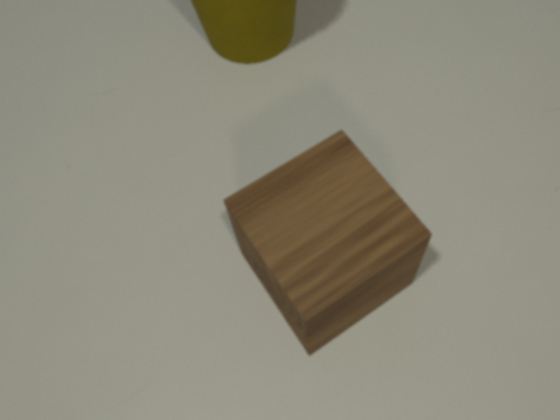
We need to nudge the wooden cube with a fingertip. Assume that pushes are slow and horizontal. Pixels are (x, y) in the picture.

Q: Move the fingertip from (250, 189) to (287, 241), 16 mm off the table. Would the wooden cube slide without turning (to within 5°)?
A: No.
